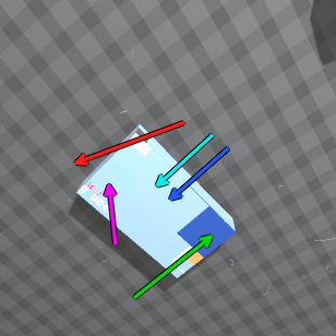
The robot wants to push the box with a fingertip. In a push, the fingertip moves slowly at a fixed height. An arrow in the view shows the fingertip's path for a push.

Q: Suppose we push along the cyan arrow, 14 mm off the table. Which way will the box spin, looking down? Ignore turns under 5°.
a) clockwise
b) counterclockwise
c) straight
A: b
